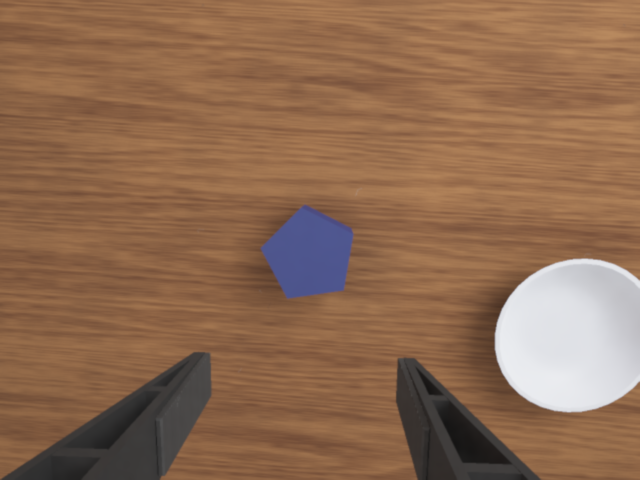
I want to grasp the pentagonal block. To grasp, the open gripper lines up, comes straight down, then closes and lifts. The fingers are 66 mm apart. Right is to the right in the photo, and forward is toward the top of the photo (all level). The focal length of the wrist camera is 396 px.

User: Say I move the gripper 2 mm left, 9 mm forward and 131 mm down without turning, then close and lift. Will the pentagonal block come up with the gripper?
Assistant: Yes.

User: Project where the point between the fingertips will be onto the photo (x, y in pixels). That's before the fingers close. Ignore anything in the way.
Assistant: (315, 270)

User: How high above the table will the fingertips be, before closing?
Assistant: 20 mm
